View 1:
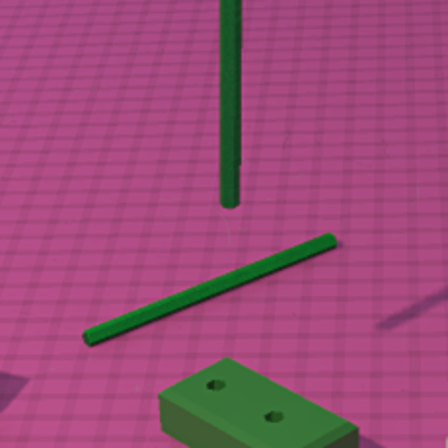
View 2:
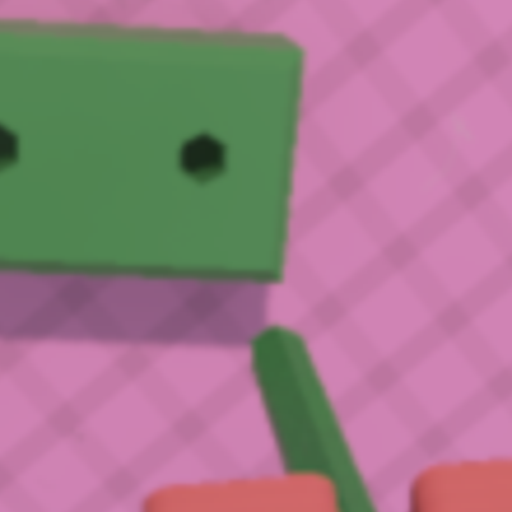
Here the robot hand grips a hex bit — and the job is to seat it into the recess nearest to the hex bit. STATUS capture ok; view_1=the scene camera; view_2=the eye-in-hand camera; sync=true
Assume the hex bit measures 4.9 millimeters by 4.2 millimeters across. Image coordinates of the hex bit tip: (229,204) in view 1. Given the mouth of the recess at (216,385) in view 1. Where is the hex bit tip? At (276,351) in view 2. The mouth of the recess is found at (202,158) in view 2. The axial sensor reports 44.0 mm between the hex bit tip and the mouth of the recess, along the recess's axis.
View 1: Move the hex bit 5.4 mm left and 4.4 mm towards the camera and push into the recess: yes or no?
No. Tilt the hex bit's back end 3° left and 5° away from the camera, pivoting on its tip. Twist it 8° clockwise, as seen from its back end. Then make that move, and push it straight in.
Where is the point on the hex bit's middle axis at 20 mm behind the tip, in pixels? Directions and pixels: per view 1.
(230,123)
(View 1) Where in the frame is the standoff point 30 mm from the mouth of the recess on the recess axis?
(209,271)
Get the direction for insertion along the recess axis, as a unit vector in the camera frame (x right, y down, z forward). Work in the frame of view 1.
[0.07, 0.78, 0.63]
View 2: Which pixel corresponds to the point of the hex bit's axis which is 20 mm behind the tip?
(301,418)
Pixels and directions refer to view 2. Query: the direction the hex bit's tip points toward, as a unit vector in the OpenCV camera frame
[-0.03, -0.39, 0.92]
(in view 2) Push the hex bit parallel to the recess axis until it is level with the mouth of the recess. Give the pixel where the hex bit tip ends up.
(195,231)
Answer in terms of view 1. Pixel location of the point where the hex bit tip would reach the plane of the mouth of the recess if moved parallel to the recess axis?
(238,373)
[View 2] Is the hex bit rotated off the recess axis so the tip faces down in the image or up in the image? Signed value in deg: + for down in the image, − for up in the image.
1
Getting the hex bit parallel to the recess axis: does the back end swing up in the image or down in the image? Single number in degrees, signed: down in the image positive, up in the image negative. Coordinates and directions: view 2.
1
